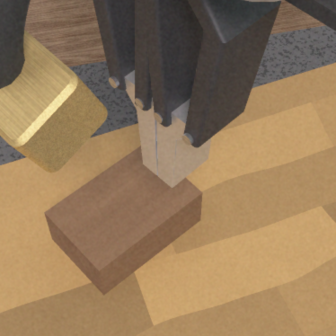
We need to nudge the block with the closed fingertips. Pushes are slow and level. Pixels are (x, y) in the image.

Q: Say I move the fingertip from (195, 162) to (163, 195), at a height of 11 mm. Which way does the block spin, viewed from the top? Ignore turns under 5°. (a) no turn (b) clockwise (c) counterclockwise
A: a
